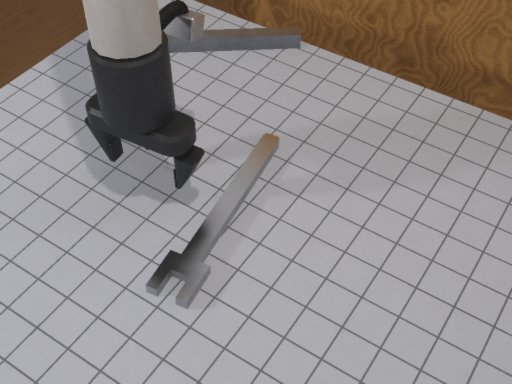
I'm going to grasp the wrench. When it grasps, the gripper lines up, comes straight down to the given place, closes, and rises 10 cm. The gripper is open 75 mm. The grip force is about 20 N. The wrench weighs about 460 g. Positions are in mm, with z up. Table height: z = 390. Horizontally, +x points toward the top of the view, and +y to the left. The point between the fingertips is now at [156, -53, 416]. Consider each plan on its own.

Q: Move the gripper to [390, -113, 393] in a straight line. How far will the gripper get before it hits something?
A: About 217 mm

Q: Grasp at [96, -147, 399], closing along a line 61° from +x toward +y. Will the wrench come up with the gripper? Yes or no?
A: Yes

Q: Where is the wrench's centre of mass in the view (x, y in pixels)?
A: [220, 216]

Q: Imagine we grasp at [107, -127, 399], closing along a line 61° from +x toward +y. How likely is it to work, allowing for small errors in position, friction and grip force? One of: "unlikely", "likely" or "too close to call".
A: too close to call

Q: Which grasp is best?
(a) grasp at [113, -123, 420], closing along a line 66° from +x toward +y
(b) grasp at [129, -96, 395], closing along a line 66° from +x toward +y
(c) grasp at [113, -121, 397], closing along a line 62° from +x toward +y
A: (c)

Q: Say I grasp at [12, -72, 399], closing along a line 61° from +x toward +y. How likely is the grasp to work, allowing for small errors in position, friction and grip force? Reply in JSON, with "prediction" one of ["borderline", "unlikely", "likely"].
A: {"prediction": "unlikely"}

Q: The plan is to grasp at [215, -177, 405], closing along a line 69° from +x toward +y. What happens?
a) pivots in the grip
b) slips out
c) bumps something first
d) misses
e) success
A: d

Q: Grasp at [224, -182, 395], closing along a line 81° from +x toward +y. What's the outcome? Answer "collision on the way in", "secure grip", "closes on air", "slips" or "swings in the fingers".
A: swings in the fingers

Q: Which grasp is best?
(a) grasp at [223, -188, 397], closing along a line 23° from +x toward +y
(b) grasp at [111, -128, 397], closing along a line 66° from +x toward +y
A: (b)

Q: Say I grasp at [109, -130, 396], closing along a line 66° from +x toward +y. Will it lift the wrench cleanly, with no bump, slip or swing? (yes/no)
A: yes

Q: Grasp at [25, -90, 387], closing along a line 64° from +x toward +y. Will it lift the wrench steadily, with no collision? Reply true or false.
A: false

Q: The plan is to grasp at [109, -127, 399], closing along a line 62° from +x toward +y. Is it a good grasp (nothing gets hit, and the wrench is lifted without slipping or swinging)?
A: Yes.

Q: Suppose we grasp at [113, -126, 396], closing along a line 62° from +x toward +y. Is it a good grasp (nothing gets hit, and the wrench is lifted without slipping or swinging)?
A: Yes.
